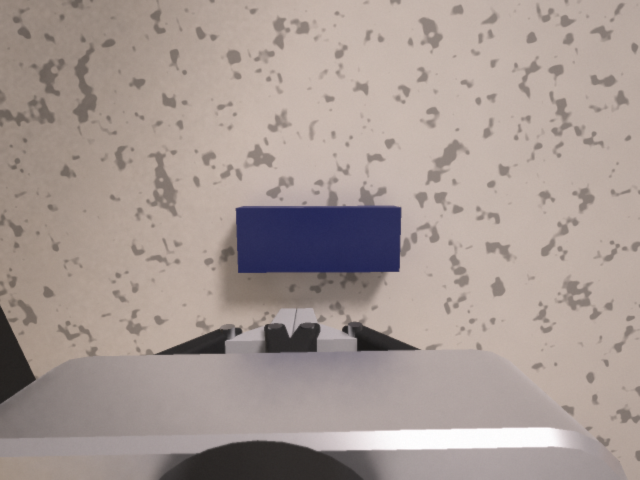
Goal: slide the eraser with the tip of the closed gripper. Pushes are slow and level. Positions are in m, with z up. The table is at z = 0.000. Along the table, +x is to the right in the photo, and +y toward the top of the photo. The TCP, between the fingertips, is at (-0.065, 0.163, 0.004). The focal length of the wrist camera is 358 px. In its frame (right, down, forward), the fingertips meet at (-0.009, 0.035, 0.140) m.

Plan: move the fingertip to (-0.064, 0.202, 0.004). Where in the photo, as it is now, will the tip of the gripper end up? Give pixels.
(298, 231)

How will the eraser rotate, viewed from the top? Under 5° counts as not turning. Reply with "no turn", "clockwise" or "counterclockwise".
clockwise

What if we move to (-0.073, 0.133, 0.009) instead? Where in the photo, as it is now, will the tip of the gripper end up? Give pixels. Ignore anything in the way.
(276, 407)

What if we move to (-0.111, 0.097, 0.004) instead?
(188, 479)

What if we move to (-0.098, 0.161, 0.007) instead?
(211, 336)

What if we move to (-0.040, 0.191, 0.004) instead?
(361, 258)
